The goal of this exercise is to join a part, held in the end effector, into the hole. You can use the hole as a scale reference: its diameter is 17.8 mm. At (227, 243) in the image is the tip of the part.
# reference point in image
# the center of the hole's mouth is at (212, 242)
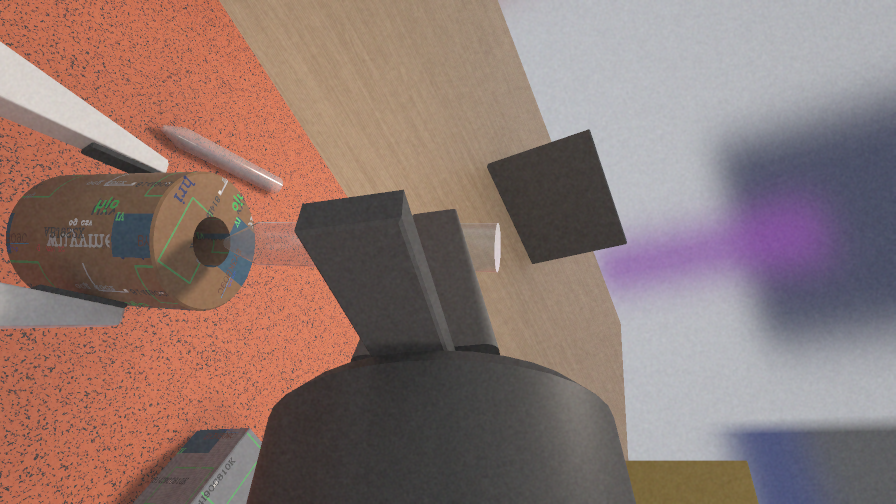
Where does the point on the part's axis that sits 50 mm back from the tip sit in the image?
(359, 245)
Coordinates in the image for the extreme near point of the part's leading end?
(223, 242)
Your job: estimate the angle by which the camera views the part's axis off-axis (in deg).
50.3°
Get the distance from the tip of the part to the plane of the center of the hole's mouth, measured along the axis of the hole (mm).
4.9 mm
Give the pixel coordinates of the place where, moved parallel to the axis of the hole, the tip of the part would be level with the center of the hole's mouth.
(215, 242)
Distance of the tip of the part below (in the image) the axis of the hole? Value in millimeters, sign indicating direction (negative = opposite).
0.2
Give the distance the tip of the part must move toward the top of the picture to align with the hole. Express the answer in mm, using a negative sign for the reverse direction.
0.2
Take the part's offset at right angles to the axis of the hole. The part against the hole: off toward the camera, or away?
away
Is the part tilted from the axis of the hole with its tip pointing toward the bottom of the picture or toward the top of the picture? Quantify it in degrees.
Down, 0.2°
